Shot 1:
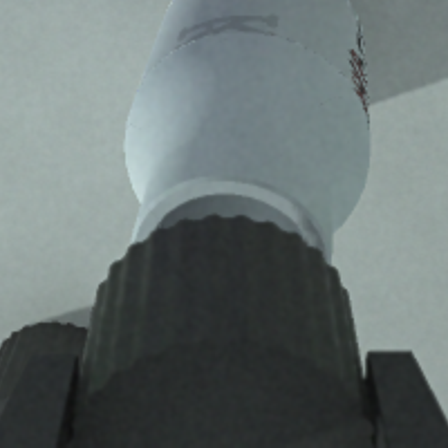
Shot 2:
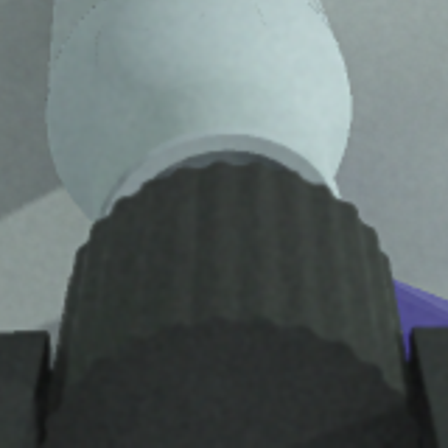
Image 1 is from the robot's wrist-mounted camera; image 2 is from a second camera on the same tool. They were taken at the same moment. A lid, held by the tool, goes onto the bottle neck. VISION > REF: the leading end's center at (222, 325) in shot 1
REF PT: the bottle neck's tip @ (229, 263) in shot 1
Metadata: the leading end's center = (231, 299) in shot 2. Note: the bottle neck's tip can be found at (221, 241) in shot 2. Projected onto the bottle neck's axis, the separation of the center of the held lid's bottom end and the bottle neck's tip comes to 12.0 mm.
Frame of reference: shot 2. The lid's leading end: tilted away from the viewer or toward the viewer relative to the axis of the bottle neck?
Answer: toward

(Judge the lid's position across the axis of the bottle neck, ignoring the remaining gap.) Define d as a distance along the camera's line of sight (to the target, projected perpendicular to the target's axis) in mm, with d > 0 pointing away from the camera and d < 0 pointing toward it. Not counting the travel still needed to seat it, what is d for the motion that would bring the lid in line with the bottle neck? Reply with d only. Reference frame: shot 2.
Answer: 1.0

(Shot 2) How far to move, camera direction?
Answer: 1.0 mm away from the camera.

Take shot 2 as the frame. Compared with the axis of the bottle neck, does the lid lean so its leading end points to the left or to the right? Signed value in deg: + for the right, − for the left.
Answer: 6.6

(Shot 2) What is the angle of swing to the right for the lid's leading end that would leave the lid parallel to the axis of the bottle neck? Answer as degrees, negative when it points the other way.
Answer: -6.6
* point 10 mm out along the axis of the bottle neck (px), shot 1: (223, 310)
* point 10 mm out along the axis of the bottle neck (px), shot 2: (230, 295)
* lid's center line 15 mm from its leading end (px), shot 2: (231, 403)
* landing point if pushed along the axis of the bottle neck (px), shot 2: (220, 235)
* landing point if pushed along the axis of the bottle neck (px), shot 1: (230, 268)
